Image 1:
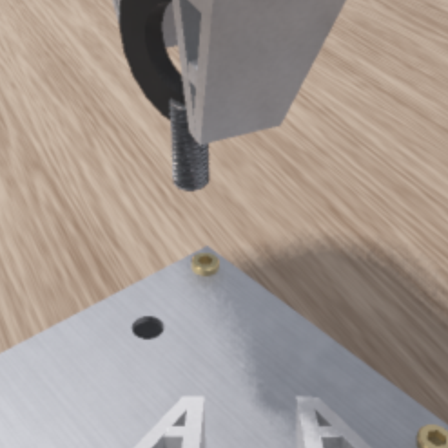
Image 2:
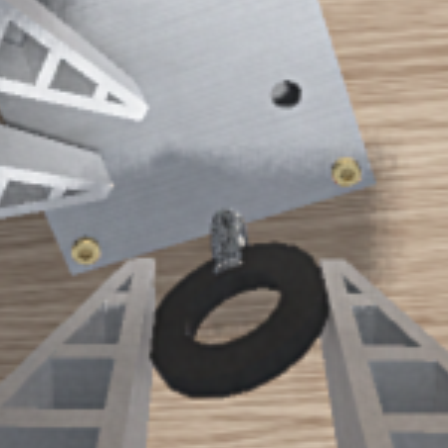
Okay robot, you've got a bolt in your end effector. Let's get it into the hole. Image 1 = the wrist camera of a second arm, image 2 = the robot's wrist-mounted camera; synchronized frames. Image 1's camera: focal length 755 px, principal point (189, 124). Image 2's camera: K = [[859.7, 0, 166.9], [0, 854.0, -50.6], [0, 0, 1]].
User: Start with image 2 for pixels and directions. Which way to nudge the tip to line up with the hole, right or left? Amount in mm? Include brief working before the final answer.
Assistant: Tip at (227, 224), hole at (286, 94)
Gap along the axis ≈ 45.3 mm
Pushed straight in, it lands at (213, 105)
Its miss has a component of 73.4 px left
Scale that way ≈ 4.67 px/mm
Offset = 73.4 / 4.67 = 15.7 mm
So: 15.7 mm right
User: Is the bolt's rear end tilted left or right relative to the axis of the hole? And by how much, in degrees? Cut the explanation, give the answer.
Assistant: 0°
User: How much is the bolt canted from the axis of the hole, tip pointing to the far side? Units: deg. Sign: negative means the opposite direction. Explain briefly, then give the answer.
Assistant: Tip at (227, 224)
30 mm back along its center line: (240, 345)
If it were straight, that would be at (243, 355)
The difference has a component of 9.7 px to the near side
At about 6.47 px/mm, that's 9.7 / 6.47 = 1.5 mm
Its rear end leans asin(1.5 / 30) = 3° that way, so its tip points to the far side
So: 3
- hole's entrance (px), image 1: (147, 327)
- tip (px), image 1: (191, 181)
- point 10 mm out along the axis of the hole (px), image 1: (147, 290)
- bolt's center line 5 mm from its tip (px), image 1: (190, 155)
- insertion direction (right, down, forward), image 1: [-0.02, 0.87, 0.49]
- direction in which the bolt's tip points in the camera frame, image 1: [0.02, 0.86, 0.52]
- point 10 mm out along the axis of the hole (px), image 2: (292, 115)
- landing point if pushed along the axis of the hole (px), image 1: (185, 380)
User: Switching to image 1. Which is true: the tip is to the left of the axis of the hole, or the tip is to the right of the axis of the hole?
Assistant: right
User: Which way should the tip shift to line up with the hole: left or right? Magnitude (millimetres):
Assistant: 7.5 mm left
